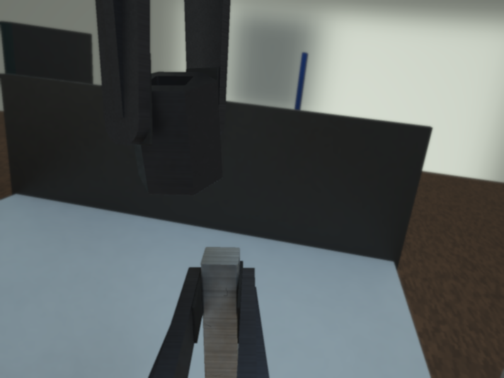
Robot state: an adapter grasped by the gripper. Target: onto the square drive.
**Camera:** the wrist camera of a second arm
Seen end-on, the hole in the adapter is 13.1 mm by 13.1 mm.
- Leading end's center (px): [180, 177]
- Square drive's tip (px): [221, 255]
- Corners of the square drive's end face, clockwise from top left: [205, 246], [240, 247], [238, 264], [200, 263]
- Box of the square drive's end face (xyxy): [200, 246, 240, 264]
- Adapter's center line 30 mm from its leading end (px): [171, 96]
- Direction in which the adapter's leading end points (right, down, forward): [0.01, 0.88, 0.48]
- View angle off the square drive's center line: 62°
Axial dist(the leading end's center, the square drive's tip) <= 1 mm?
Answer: No
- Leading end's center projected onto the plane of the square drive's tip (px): [183, 236]
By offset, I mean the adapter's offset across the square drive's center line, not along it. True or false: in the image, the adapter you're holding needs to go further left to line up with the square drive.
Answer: False
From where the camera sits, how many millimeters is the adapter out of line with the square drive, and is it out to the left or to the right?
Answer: 13.5 mm, to the left
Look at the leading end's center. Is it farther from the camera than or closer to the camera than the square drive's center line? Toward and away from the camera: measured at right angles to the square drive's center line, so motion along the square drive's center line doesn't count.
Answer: Farther
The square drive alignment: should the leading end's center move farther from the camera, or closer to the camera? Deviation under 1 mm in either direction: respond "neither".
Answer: Closer
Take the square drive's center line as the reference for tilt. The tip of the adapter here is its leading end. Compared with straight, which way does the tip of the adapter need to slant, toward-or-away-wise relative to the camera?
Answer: Toward the camera
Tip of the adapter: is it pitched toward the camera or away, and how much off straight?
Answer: Away, 10°
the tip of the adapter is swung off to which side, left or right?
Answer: right
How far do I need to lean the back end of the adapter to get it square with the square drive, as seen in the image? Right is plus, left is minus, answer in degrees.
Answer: 3°
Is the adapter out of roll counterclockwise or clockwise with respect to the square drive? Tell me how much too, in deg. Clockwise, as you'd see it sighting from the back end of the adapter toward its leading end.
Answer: Clockwise, 2°
